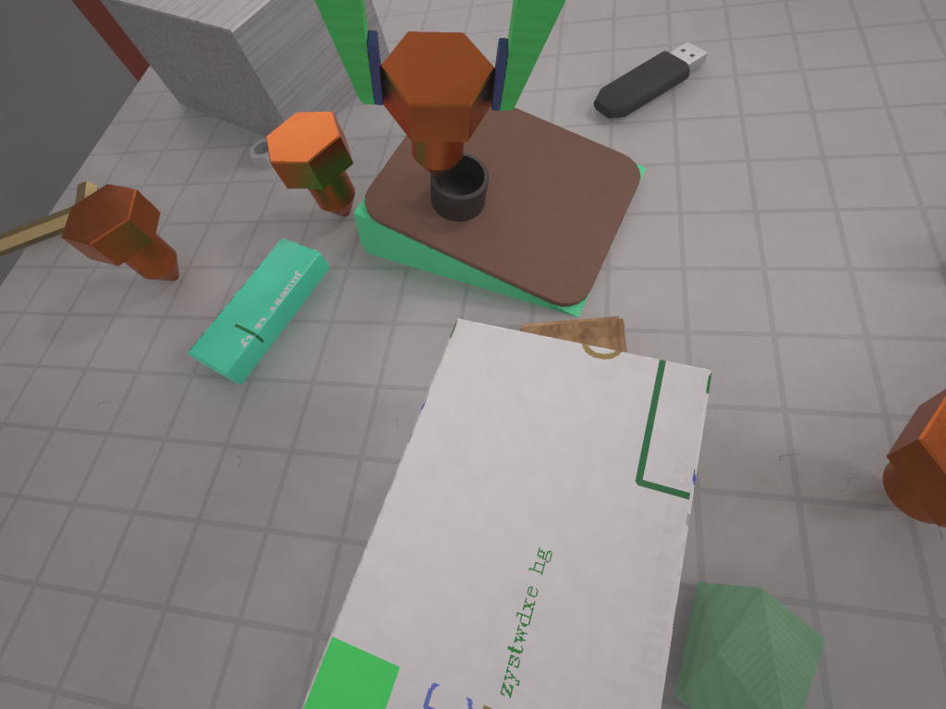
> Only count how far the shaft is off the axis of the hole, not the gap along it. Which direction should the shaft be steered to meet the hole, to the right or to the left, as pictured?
It should be steered to the right.
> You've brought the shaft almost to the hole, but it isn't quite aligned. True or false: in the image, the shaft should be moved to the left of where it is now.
False
